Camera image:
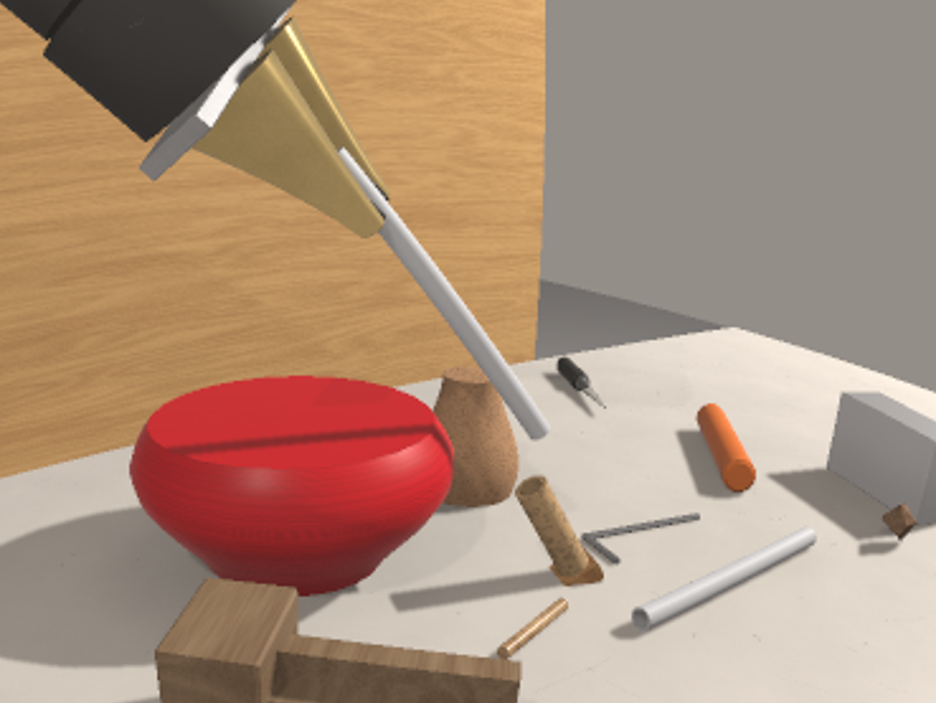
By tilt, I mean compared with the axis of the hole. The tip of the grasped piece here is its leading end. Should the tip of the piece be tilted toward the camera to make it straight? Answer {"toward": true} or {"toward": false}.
{"toward": false}
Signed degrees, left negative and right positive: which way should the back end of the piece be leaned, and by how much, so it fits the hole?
+5°
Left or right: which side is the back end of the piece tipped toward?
Left
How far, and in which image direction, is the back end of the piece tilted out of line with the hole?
5° to the left
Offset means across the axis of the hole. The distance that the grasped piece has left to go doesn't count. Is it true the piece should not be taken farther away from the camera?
Yes
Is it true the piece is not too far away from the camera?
No
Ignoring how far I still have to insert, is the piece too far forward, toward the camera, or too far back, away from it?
It's too far back.
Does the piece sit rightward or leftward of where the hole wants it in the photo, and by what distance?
Rightward, 13 mm
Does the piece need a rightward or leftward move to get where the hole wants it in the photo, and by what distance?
Leftward, 13 mm
